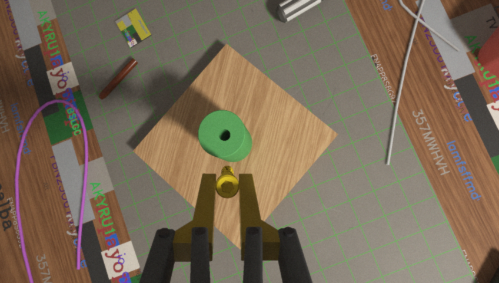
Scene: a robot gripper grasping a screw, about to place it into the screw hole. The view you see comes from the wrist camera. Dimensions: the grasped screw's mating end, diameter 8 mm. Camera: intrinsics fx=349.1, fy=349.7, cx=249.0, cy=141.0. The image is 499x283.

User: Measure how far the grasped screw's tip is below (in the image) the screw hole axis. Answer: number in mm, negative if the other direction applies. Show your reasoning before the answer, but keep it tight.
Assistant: Tip at (227,171), screw hole at (224,135)
Gap along the axis ≈ 11.8 mm
Pushed straight in, it lands at (230,171)
Its miss has a component of 36.7 px down in the image
Scale that way ≈ 1.42 px/mm
Offset = 36.7 / 1.42 = 25.8 mm
Answer: +25.8
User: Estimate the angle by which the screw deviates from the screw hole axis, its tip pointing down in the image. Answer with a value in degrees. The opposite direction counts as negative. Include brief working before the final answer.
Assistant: Tip at (227,171)
50 mm back along its center line: (227,186)
If it were straight, that would be at (212,168)
The difference has a component of 18.1 px down in the image
At about 1.92 px/mm, that's 18.1 / 1.92 = 9.4 mm
Its rear end leans asin(9.4 / 50) = 11° that way, so its tip points up in the image
Answer: -11
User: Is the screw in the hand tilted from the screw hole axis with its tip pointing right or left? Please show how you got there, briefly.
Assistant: Tip at (227,171)
50 mm back along its center line: (227,186)
If it were straight, that would be at (212,168)
The difference has a component of 14.1 px right
At about 1.89 px/mm, that's 14.1 / 1.89 = 7.5 mm
Its rear end leans asin(7.5 / 50) = 9° that way, so its tip points left
Answer: Left
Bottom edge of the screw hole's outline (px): (224,140)
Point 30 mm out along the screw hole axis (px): (216,128)
